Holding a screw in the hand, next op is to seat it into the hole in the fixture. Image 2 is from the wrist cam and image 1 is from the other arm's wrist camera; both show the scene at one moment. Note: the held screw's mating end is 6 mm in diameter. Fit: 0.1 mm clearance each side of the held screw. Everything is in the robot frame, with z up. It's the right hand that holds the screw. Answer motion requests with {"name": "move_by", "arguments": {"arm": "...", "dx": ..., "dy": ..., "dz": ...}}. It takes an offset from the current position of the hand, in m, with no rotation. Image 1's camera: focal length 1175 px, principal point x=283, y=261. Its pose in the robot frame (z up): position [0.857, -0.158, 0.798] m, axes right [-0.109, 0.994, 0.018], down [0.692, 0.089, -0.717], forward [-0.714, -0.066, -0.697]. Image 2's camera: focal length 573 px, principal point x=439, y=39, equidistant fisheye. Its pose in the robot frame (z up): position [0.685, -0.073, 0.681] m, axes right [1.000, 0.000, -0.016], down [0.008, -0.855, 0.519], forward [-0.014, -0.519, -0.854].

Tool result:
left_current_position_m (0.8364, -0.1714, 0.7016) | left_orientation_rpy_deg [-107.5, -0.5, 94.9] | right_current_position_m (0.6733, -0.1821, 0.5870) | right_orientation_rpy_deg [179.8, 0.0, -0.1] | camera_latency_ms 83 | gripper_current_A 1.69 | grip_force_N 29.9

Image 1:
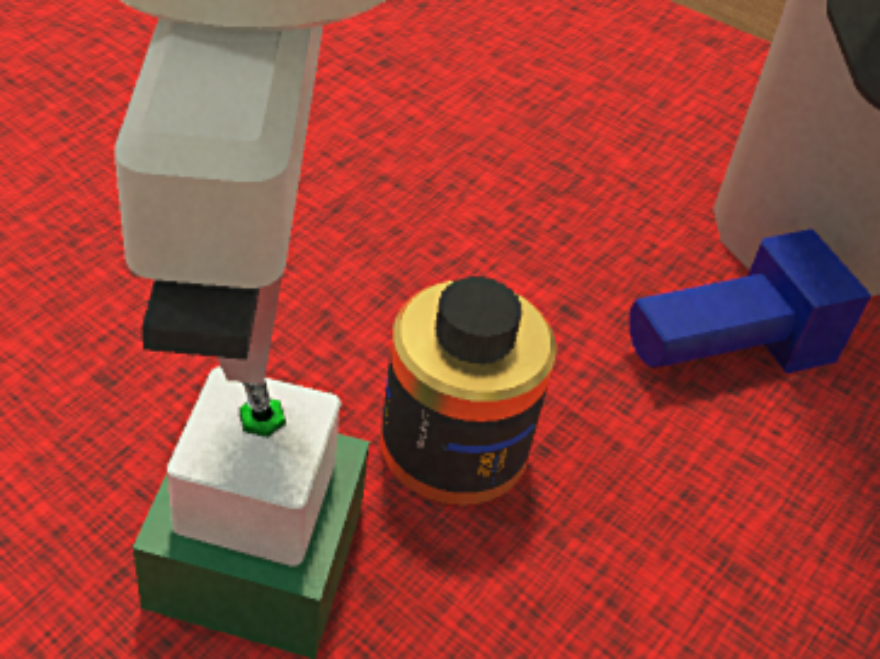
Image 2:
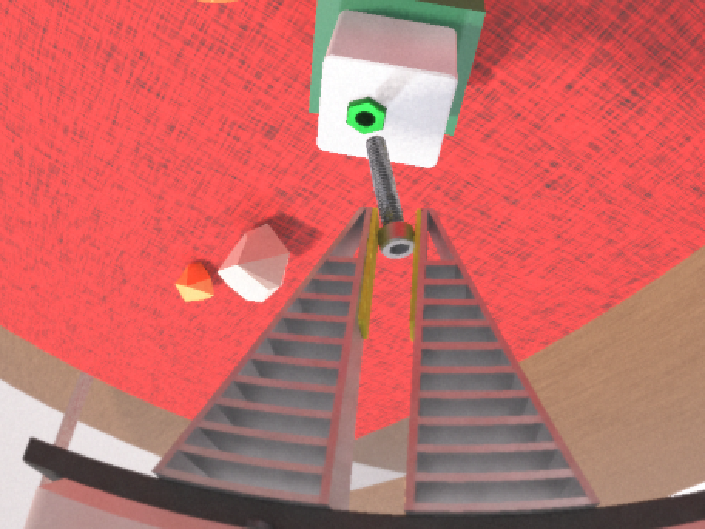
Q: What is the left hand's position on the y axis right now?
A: -0.1714 m
